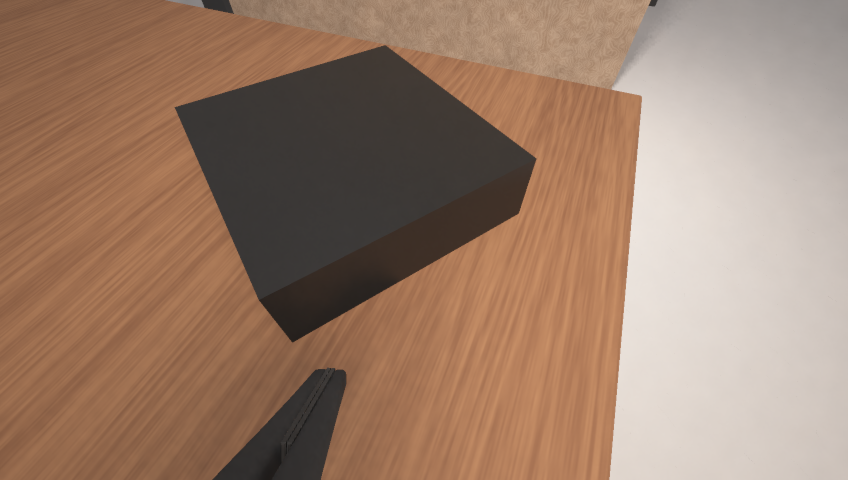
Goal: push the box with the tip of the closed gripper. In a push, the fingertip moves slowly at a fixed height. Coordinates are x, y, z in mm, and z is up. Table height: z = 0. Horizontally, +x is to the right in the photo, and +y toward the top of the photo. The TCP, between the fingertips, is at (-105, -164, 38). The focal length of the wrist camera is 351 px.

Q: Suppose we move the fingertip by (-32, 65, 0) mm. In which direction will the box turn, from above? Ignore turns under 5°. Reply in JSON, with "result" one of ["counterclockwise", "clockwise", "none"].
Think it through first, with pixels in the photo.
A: The push goes from (331, 376) to (284, 225).
In the photo, it goes mostly up.
The center of mass is at (349, 161). Projected to the push's height, it's at (343, 137).
The push's line passes left of the center of mass.
Pushing up, left of the center of mass, turns it clockwise.
Answer: {"result": "clockwise"}

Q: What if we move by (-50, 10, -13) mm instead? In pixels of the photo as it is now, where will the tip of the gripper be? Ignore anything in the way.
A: (212, 359)

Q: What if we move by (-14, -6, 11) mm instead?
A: (273, 385)
